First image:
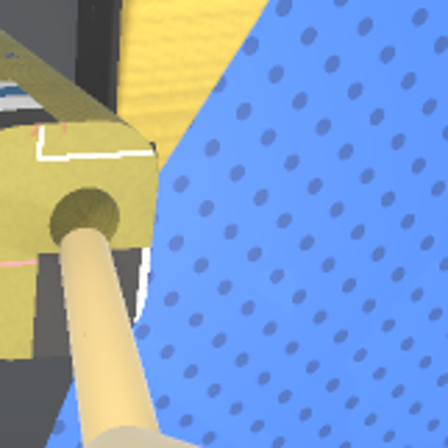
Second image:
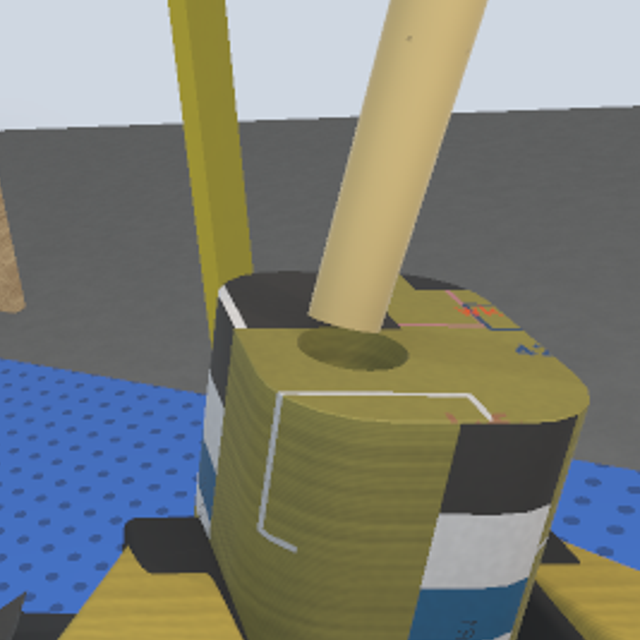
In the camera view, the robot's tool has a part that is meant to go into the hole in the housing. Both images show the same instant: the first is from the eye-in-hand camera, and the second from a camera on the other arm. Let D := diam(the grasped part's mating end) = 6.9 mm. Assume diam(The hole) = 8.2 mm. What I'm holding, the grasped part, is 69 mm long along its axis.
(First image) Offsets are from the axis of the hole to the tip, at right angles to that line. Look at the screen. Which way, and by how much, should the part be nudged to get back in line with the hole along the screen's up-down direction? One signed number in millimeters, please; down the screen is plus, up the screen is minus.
-3 mm
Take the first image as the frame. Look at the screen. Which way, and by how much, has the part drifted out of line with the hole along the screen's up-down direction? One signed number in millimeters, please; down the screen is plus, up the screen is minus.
+3 mm
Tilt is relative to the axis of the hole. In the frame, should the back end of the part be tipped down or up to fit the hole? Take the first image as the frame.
up
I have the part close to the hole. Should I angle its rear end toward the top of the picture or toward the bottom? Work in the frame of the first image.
Top
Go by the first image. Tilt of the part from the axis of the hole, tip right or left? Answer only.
Right
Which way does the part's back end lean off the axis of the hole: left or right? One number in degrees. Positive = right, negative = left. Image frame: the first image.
-10
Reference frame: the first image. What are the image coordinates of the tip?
(83, 248)
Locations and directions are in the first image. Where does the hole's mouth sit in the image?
(84, 221)
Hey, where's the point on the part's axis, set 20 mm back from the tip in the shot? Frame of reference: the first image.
(103, 350)
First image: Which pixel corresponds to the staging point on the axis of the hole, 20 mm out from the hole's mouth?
(145, 288)
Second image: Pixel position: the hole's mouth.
(351, 347)
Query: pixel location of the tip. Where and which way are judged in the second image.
(343, 322)
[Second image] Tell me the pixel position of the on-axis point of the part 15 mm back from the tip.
(401, 126)
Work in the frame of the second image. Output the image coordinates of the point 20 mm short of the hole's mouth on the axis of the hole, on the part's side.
(402, 70)
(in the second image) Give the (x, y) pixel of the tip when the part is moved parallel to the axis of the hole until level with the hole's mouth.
(341, 332)
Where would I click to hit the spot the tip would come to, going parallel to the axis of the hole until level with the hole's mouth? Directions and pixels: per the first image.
(81, 246)
